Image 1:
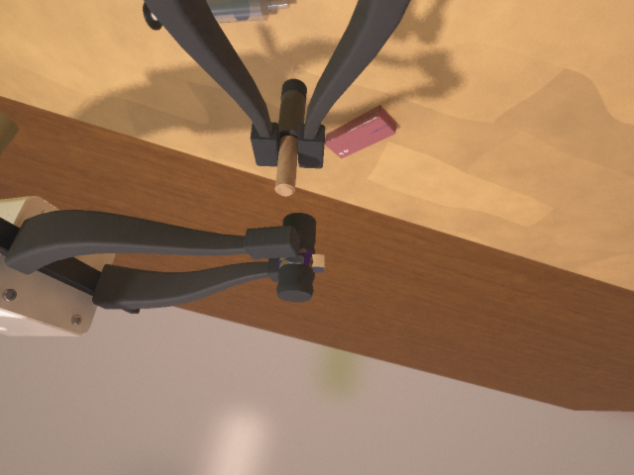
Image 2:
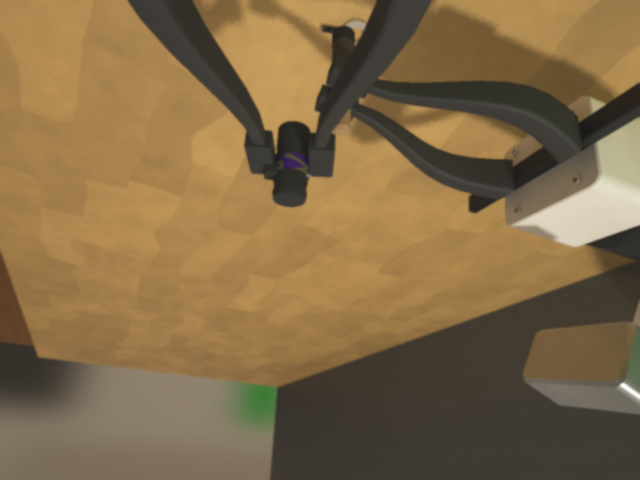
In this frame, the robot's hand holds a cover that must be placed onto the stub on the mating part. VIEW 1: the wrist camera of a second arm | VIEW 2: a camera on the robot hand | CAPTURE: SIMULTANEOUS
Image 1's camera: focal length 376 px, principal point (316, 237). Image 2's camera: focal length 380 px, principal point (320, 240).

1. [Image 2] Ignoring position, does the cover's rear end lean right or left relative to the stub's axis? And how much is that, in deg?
0°
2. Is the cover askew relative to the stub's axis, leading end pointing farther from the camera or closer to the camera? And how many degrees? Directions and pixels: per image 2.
0°
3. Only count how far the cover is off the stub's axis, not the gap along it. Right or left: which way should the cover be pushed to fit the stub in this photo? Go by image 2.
It should be pushed to the right.
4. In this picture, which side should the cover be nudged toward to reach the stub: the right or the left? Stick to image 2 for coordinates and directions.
It should be nudged toward the right.
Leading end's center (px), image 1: (299, 221)
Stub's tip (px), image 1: (284, 191)
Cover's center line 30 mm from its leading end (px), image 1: (294, 290)
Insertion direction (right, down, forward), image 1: [0.04, -0.88, 0.48]
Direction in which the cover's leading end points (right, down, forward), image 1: [0.04, -0.88, 0.48]
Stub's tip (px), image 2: (341, 131)
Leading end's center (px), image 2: (294, 130)
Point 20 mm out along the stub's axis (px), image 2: (340, 173)
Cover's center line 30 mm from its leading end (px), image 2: (289, 194)
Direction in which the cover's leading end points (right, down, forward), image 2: [0.04, -0.93, 0.36]
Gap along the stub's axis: 0.6 mm
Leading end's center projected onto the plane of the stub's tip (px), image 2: (294, 129)
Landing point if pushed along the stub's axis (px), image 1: (299, 219)
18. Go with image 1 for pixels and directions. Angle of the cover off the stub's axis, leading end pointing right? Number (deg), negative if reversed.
0
